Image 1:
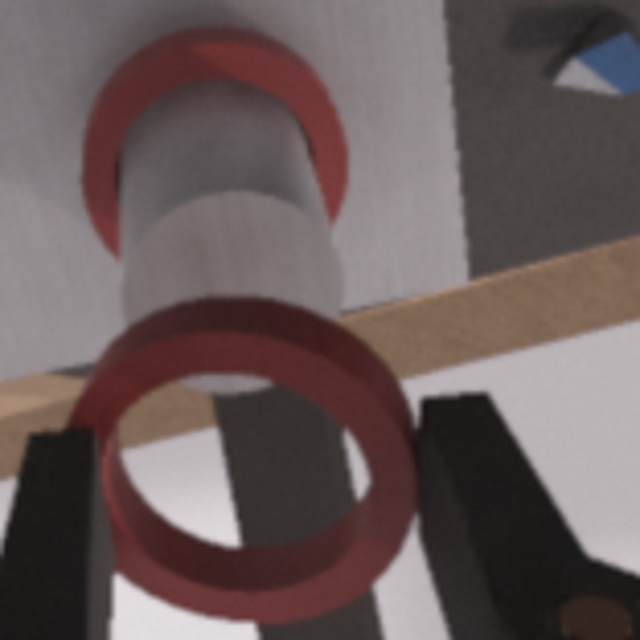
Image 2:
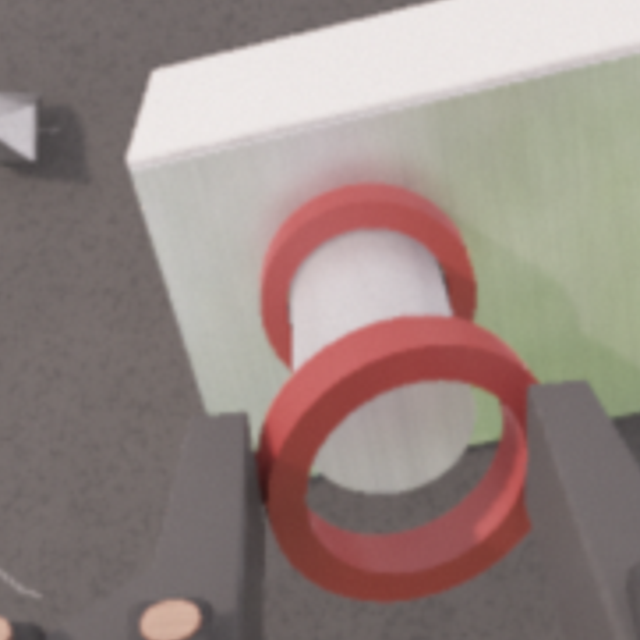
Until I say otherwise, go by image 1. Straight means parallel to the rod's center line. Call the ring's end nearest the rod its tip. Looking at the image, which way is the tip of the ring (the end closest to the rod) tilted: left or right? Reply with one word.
right
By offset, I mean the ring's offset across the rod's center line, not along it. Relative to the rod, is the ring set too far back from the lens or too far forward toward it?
Too far back from the lens, 7 mm.
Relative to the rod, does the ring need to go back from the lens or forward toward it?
Forward toward the lens, 7 mm.
